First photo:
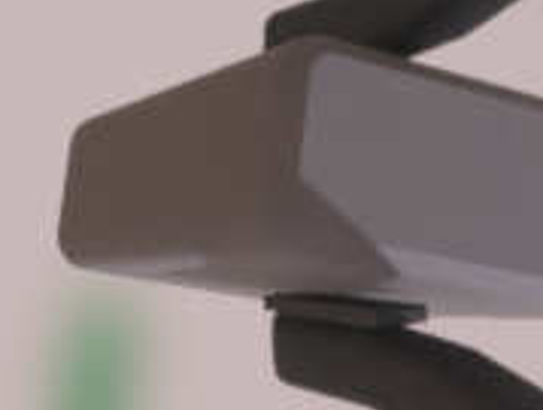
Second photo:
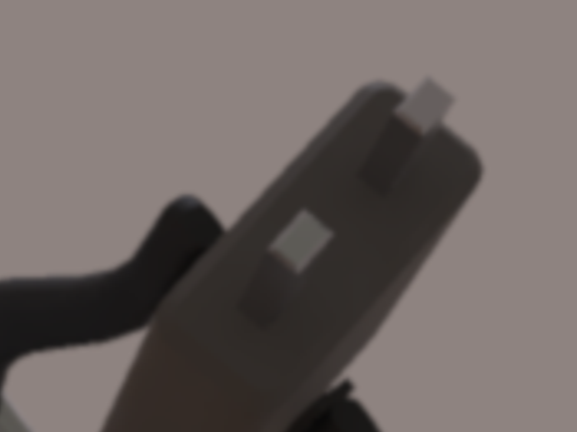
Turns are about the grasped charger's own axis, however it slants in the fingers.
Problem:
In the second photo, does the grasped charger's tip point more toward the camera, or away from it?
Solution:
Toward
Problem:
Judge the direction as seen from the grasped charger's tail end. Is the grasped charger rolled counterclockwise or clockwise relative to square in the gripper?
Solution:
Clockwise
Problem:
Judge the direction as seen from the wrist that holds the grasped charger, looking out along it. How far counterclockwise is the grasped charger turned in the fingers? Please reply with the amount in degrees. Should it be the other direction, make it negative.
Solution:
-12
